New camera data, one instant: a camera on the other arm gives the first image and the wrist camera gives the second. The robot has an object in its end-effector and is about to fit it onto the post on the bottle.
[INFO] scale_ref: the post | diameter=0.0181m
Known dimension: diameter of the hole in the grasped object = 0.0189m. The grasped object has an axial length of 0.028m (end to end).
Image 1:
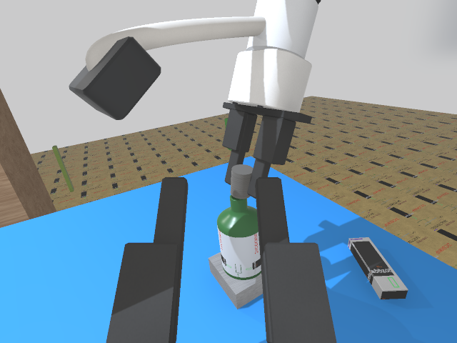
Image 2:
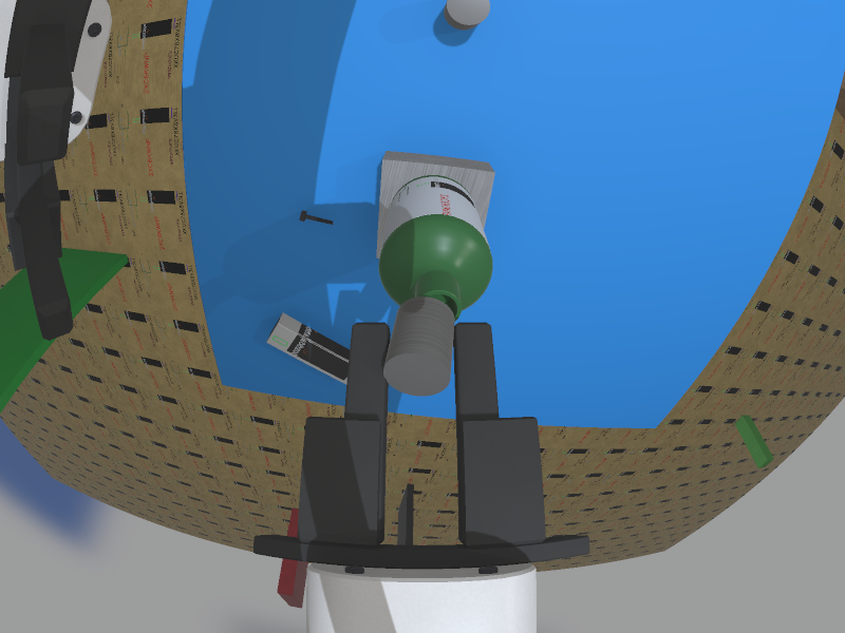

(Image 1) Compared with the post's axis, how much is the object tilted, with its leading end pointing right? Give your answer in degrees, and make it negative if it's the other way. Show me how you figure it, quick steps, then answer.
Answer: Leading end at [240, 193]
20 mm back along its center line: [242, 176]
If it were straight, that would be at [239, 175]
The difference has a component of 2.6 px right
At about 1.01 px/mm, that's 2.6 / 1.01 = 2.6 mm
Its rear end leans asin(2.6 / 20) = 7° that way, so its leading end points left
Answer: -7

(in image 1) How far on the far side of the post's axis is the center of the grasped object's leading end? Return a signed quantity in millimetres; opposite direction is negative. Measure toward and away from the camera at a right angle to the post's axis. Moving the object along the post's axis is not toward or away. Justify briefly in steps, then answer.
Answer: Image 1: leading end at [240, 193], post at [238, 196]
Image 2: leading end at [425, 318], post at [438, 310]
Let g be the gap along the axis, d the offset away from image 1's camera, and s the offset to the right in image 1
s ≈ 3.0 mm
In image 1 it looks 2.7 mm out along the axis: 0.86 g + 0.52 d = 2.7
In image 2 it looks -4.9 mm across the axis (right is positive): 0.75 d - 0.66 s = -4.9
Solving: g = 5.5 mm, d = -3.9 mm
Answer: -3.9

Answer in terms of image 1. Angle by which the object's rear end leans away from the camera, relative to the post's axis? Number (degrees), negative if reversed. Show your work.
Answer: If it were straight, the object would be seen about 60° from end-on
It's seen about 57° from end-on
Its rear end leans 60 - 57 = 3° toward the camera, so its leading end points away from the camera
Answer: -3
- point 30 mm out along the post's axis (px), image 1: [236, 170]
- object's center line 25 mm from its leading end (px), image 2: [417, 369]
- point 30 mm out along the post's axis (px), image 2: [441, 365]
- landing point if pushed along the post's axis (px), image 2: [425, 310]
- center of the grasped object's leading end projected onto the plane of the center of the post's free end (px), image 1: [241, 197]
